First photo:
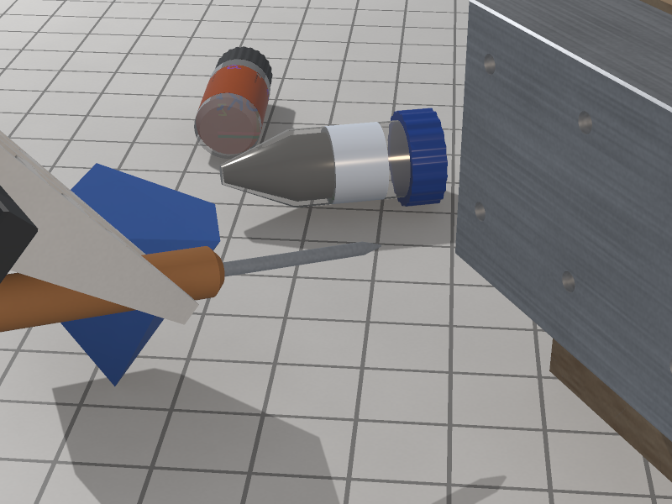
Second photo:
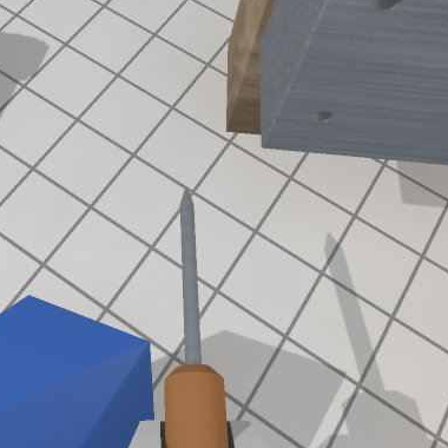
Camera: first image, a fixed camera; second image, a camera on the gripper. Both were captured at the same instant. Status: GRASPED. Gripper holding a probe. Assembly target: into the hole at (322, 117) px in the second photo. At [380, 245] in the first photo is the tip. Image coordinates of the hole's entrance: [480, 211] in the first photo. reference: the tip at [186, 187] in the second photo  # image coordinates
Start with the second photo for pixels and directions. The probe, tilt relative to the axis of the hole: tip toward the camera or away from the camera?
away
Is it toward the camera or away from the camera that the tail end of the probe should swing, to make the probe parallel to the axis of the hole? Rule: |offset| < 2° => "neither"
away
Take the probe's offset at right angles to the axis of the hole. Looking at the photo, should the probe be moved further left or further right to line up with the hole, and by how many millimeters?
Further right, 28 mm
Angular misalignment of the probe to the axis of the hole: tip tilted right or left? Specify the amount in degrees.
5.3° left
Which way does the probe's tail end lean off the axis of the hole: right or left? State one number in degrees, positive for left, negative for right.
-5.3
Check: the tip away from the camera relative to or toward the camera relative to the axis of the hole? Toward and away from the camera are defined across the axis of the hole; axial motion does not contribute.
away
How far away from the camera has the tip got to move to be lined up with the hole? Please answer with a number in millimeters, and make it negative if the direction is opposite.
-12
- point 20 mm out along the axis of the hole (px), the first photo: [391, 231]
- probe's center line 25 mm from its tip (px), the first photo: [279, 261]
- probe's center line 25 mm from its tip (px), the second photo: [190, 295]
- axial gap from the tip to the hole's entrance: 9 mm
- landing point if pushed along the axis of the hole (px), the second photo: [188, 150]
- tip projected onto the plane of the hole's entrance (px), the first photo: [417, 237]
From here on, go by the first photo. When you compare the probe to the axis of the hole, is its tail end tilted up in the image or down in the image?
up
